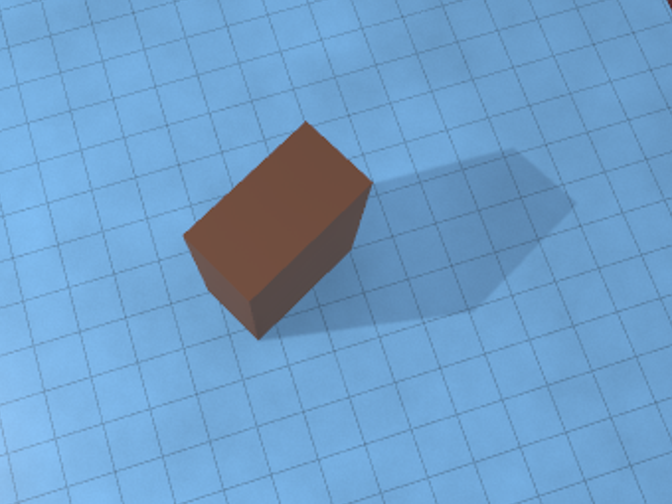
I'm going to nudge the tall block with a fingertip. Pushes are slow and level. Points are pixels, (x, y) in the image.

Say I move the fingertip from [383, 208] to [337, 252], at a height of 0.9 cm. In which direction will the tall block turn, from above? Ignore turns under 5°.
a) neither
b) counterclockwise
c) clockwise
c
